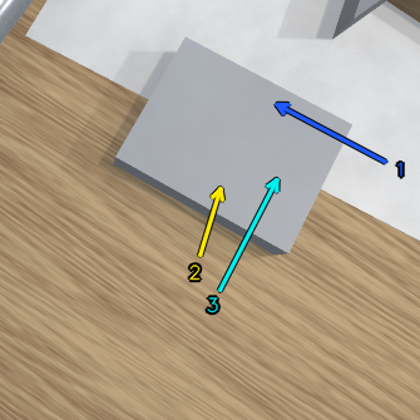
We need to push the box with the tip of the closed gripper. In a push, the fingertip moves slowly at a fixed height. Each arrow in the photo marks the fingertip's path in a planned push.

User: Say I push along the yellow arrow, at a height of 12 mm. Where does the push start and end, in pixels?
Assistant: From [200, 255] to [220, 188]

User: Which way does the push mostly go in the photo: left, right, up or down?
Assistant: up

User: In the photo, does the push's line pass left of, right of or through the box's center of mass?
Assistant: Through it

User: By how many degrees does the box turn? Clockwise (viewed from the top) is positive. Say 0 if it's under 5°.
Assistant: 0
